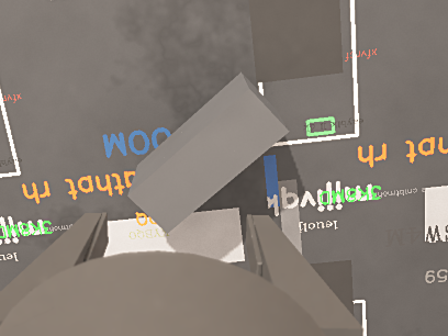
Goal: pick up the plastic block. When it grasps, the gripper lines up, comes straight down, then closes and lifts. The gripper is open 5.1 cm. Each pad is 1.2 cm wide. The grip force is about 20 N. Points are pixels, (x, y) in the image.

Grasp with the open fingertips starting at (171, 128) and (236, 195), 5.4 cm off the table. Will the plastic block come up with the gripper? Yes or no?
No
